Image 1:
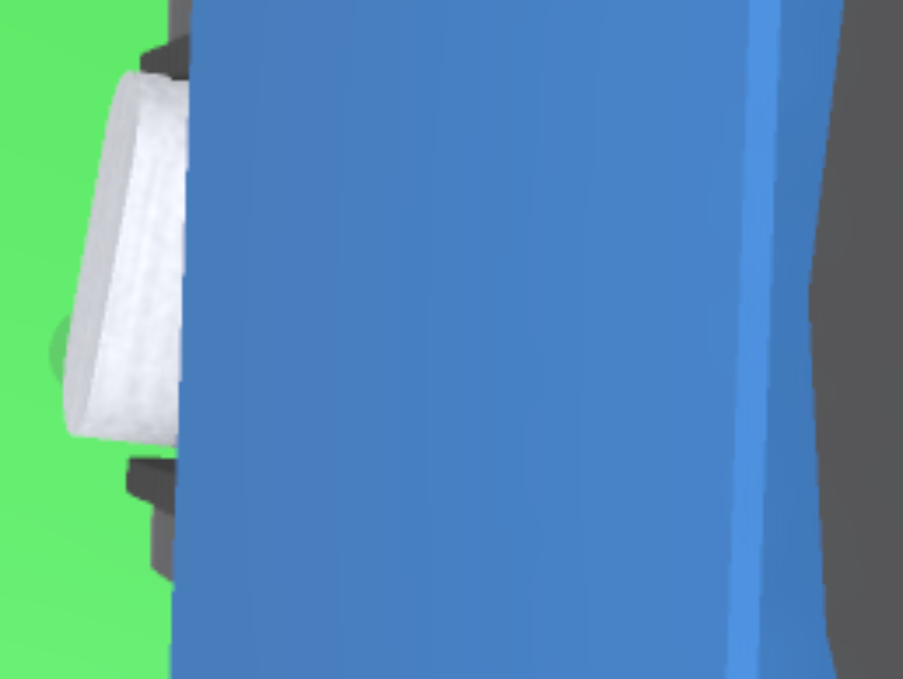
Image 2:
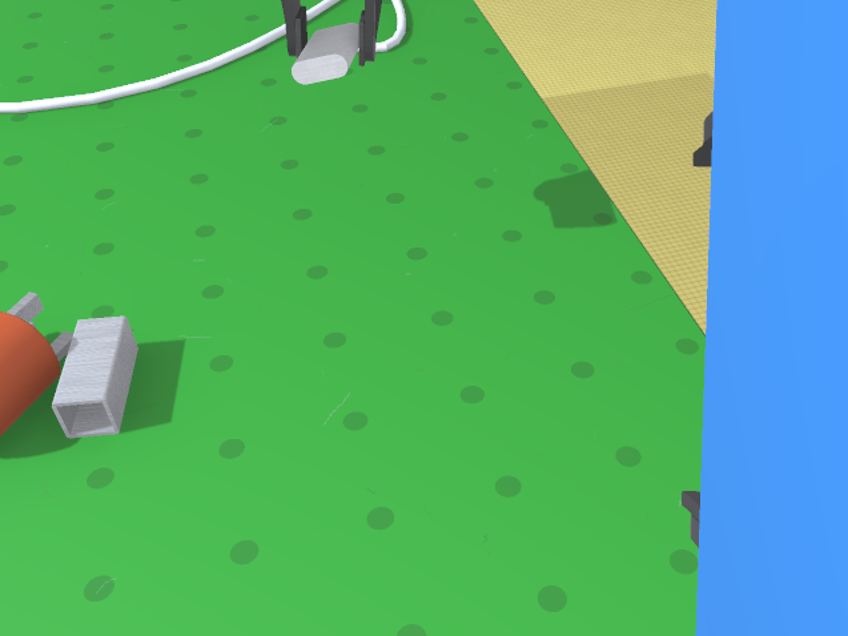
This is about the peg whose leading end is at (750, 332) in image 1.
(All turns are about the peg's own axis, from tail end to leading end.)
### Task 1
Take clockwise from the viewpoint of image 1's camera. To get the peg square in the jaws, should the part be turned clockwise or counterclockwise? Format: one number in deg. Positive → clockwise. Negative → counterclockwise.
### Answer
-17
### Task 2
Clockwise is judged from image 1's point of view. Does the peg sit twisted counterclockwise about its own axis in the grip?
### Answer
No
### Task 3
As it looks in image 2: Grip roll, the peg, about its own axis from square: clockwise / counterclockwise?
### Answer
Counterclockwise
